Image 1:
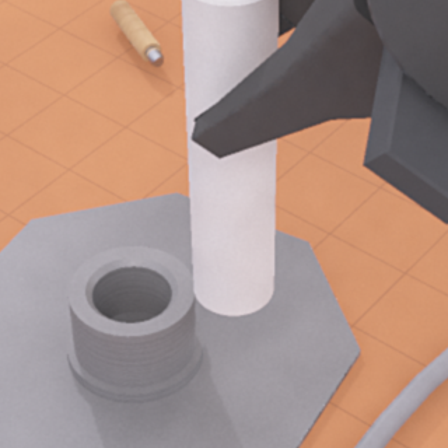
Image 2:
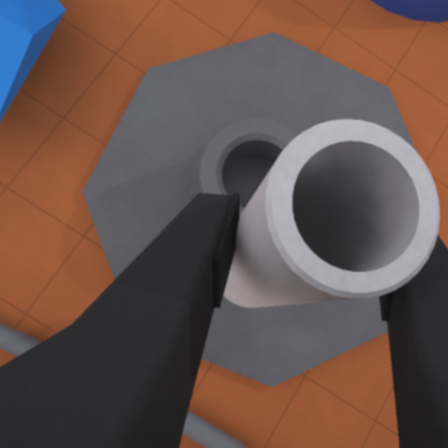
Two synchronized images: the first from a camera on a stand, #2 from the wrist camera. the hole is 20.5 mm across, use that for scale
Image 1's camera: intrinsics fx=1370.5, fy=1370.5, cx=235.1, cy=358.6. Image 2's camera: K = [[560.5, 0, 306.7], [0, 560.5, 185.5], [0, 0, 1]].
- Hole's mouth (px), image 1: (131, 289)
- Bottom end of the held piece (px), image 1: (233, 287)
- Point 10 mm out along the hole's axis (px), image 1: (129, 261)
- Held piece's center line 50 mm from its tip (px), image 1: (231, 126)
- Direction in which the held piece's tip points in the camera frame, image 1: [0.01, 0.68, 0.73]
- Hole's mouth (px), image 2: (259, 173)
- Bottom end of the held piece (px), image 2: (252, 268)
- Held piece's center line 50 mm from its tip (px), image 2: (289, 245)
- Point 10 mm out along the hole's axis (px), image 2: (264, 165)
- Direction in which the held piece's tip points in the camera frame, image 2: [-0.22, 0.22, 0.95]
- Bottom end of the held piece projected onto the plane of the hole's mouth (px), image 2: (249, 269)
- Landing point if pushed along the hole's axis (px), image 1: (233, 304)

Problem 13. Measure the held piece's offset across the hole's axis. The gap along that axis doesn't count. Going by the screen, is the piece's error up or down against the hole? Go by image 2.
The error is down on the screen.

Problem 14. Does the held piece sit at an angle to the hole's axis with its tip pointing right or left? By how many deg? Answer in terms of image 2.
Left, 0.7°

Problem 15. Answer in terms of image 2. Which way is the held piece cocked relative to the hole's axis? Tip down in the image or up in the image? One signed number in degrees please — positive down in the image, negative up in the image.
+1.2

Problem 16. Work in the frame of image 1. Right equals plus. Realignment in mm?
-25.7 mm

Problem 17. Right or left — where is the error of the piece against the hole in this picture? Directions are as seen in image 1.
Right

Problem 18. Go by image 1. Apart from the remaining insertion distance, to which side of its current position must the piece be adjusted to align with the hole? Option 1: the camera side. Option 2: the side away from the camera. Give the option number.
2

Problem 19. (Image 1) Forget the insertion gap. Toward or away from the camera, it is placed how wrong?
Too much toward the camera
